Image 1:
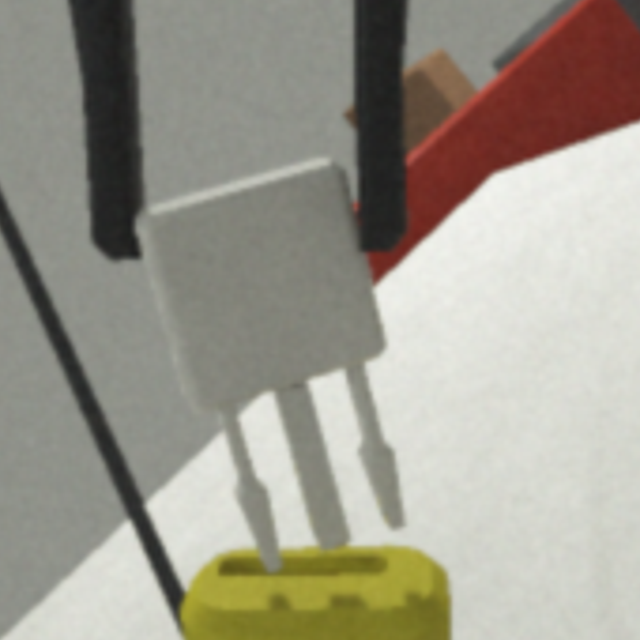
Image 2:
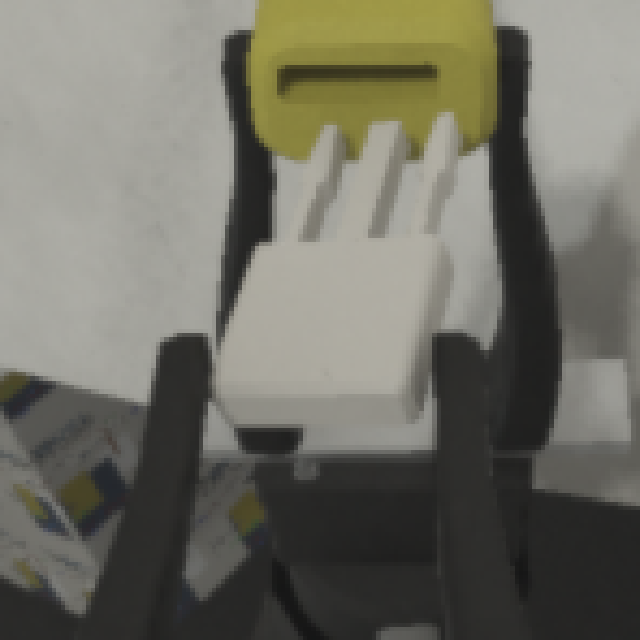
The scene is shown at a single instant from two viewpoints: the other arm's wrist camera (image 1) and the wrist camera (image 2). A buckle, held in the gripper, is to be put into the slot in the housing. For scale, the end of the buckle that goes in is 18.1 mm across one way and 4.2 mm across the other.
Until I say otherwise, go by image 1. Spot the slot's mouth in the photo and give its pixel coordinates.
[302, 565]
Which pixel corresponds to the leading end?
[333, 542]
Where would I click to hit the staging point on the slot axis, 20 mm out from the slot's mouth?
[293, 401]
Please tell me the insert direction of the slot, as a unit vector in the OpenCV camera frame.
[0.03, 0.98, 0.17]
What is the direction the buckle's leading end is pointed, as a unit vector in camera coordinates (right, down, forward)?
[0.23, 0.94, 0.25]
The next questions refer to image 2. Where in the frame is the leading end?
[391, 132]
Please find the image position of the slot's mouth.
[358, 84]
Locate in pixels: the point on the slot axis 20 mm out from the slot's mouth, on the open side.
[354, 191]
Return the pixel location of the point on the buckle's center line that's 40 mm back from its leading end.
[312, 398]
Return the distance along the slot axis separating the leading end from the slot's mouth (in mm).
5 mm
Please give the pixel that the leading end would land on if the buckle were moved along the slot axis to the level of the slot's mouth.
[391, 109]
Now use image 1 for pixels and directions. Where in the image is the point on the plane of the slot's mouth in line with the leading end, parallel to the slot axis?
[335, 579]
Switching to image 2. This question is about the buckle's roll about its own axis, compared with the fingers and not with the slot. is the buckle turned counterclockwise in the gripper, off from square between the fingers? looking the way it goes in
yes
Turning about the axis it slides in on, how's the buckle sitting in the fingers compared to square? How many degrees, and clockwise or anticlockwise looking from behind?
16 degrees anticlockwise
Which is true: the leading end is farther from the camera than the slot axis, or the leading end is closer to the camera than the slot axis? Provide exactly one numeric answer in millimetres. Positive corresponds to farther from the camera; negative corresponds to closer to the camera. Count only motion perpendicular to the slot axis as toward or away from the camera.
+4
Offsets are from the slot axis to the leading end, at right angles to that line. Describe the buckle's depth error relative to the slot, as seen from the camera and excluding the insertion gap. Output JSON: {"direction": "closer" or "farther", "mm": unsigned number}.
{"direction": "farther", "mm": 4}
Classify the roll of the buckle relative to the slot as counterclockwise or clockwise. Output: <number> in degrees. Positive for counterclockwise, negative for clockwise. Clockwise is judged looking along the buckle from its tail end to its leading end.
+15
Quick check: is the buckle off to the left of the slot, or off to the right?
It's off to the right.
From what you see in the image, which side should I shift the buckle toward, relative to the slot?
The left
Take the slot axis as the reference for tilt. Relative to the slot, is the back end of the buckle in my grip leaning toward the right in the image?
No
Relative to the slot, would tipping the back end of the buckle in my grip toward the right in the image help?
Yes
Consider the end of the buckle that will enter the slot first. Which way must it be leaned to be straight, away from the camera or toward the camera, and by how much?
Away from the camera, 6°
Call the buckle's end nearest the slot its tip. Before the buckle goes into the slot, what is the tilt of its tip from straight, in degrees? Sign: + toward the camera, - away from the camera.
+6°
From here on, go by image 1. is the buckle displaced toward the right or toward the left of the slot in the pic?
toward the right
